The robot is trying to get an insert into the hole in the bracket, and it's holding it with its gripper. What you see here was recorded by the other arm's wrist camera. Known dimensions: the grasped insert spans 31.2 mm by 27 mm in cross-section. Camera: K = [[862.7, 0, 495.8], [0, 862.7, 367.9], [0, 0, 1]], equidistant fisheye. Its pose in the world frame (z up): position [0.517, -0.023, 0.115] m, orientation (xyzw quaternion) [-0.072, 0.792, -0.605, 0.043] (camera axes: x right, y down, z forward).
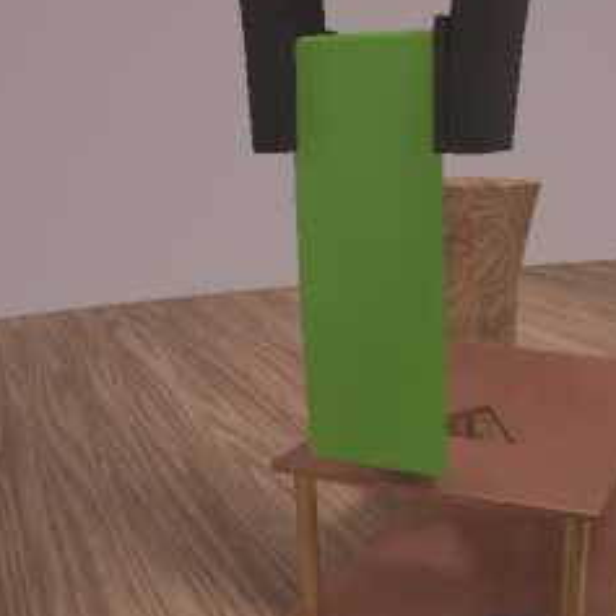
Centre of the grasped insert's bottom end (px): (394, 452)
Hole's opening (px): (465, 424)
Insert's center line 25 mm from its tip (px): (390, 341)
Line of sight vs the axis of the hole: 70.9 degrees
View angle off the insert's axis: 66.2 degrees
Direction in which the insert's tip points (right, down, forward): [0.00, 0.95, 0.31]
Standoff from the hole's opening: 4 mm
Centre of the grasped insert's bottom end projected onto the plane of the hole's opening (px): (395, 472)
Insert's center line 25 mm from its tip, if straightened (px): (393, 339)
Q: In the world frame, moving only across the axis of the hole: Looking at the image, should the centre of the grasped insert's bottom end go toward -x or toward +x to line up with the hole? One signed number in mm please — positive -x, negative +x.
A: 9
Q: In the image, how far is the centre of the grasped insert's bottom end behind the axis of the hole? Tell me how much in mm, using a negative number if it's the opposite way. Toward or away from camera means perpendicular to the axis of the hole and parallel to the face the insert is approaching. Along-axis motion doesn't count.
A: -32
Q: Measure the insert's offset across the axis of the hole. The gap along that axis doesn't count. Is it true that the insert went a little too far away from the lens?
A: No
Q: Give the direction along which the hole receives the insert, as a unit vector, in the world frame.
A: [0.00, 0.00, -1.00]
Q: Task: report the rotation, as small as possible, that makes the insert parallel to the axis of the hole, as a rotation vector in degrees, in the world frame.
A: [3, 0, 0]
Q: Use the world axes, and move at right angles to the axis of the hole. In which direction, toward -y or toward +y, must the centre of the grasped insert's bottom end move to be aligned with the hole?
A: -y
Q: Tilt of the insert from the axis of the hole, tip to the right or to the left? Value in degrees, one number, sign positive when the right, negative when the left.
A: 1.1
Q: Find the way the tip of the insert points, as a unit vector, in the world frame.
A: [-0.01, -0.05, -1.00]
